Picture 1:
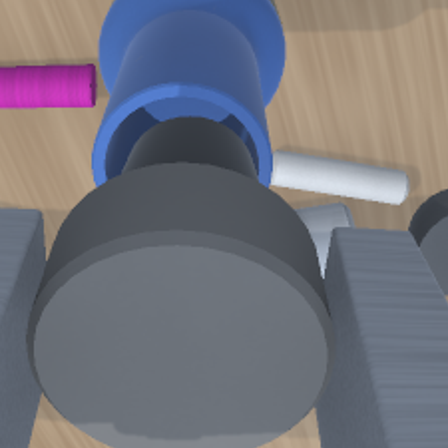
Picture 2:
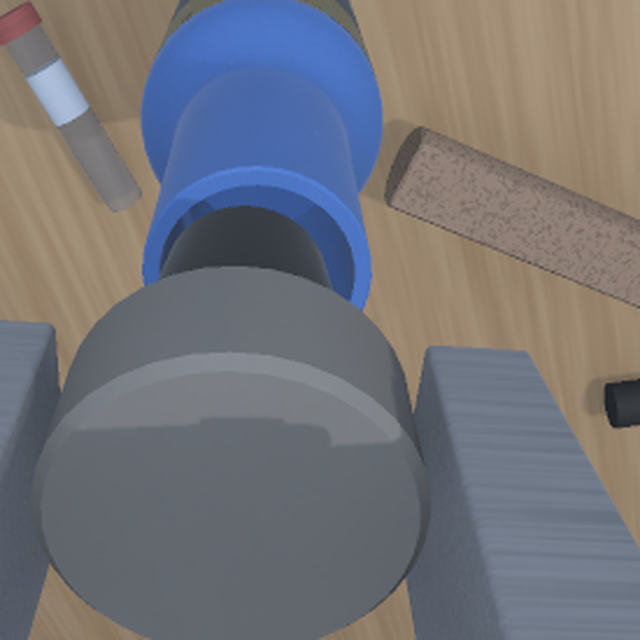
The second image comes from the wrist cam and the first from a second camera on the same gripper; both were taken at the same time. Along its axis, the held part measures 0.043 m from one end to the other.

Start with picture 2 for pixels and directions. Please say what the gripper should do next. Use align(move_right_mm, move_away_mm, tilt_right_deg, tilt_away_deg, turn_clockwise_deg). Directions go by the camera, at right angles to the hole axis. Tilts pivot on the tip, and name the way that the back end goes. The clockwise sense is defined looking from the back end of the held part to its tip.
align(1.4, 0.2, 0, 0, 0)
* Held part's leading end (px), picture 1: [190, 174]
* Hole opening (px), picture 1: [181, 168]
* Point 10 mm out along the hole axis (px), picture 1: [179, 201]
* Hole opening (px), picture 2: [257, 277]
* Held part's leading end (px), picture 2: [246, 280]
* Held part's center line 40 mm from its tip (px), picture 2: [233, 505]
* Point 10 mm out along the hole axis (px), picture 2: [256, 318]
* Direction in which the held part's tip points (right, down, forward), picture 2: [-0.02, -0.54, 0.84]
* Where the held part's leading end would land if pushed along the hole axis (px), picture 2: [246, 275]
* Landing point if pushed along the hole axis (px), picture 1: [190, 170]

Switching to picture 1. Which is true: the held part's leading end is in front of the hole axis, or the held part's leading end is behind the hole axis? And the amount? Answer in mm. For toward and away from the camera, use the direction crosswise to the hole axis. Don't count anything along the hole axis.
0 mm
